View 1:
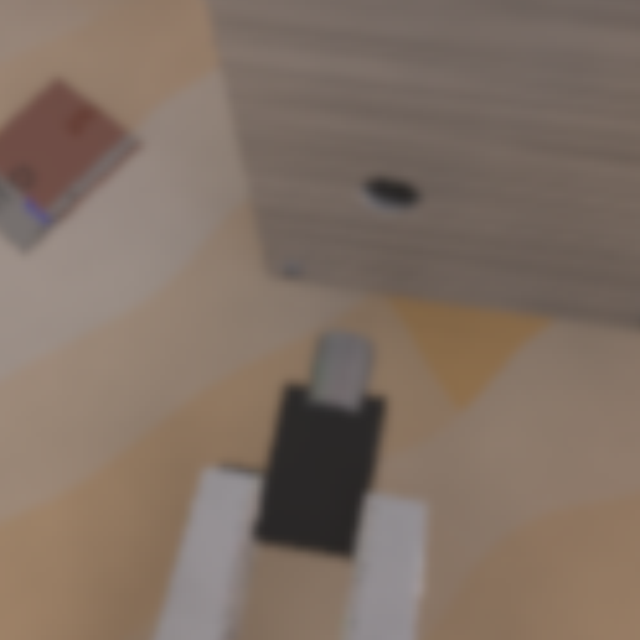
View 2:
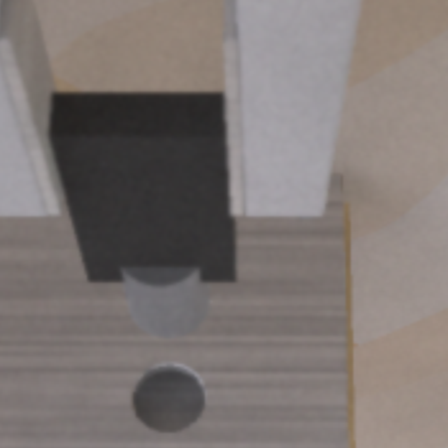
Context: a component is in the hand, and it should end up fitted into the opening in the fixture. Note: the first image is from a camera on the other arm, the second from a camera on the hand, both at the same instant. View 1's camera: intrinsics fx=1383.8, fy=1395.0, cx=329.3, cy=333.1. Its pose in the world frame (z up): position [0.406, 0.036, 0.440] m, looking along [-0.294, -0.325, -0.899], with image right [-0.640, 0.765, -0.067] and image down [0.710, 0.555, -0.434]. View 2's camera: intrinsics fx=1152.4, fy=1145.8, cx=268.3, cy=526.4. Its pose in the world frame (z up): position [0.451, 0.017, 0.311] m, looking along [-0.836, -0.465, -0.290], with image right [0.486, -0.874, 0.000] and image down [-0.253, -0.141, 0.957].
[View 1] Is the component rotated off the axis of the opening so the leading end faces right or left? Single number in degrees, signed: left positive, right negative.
1
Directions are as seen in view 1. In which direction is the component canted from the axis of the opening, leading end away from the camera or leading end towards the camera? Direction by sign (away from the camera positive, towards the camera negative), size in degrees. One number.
-2
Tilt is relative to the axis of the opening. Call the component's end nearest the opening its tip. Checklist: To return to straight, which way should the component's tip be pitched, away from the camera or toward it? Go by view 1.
The tip should be pitched 2° away from the camera.
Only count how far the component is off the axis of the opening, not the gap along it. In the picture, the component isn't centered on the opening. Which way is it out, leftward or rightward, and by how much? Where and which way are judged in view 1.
Leftward, 2.1 mm
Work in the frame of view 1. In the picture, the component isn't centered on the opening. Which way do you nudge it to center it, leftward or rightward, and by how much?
Rightward, 2.1 mm
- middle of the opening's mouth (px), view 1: (390, 195)
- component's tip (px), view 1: (346, 343)
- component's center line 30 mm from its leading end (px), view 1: (309, 532)
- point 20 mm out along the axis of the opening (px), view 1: (368, 306)
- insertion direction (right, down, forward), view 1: [0.19, -0.89, 0.41]
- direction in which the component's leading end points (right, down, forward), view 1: [0.18, -0.91, 0.38]
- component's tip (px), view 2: (169, 303)
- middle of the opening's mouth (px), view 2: (168, 397)
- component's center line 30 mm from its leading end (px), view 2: (142, 131)
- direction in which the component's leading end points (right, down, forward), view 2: [0.00, 0.33, 0.94]
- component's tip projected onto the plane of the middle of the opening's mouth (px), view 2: (184, 396)
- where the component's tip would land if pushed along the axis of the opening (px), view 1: (377, 194)
